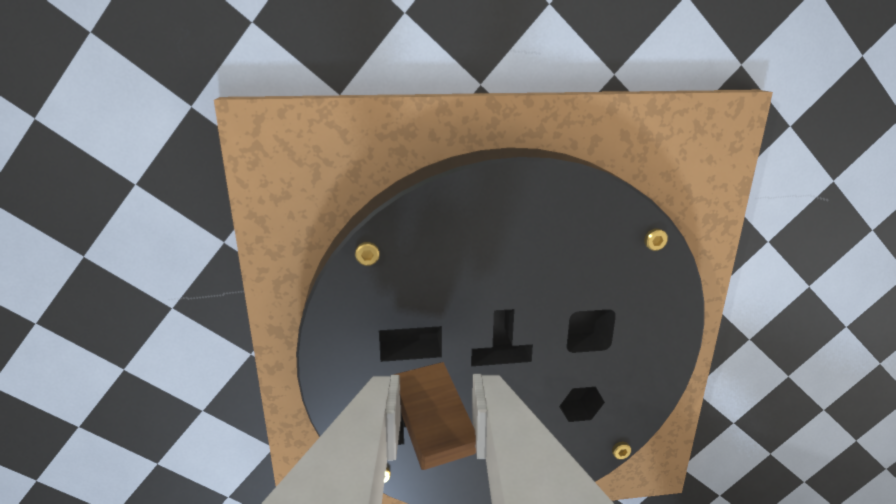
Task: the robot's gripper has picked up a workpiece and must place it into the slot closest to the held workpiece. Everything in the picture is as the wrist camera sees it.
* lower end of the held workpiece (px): (417,374)
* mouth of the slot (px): (410,344)
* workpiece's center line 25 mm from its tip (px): (446,445)
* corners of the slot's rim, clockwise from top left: (378,330), (441,326), (441,357), (380,361)
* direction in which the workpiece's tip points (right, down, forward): [-0.35, -0.59, 0.73]
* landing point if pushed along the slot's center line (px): (414,350)
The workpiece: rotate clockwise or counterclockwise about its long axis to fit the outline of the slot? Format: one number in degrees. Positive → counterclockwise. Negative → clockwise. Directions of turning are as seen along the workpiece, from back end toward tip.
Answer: -1.0
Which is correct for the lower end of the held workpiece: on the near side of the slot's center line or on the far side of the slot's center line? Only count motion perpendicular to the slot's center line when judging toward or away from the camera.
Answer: far side
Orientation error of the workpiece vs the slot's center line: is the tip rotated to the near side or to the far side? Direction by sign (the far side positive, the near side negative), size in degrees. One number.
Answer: -16.3
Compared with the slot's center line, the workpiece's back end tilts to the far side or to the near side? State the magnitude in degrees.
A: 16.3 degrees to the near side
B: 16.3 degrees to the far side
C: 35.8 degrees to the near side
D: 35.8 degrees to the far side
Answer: B
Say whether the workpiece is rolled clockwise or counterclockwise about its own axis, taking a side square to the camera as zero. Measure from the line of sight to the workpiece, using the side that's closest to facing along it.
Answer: clockwise
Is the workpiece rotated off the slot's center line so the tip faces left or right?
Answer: left
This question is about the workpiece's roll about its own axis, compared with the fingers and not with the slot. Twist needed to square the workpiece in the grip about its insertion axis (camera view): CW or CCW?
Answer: CCW
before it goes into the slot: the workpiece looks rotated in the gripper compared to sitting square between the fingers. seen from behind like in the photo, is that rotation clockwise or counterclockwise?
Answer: clockwise
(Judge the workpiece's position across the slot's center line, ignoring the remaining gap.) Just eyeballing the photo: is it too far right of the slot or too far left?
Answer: It's too far right.
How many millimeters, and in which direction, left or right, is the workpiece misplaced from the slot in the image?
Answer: 0.8 mm, right
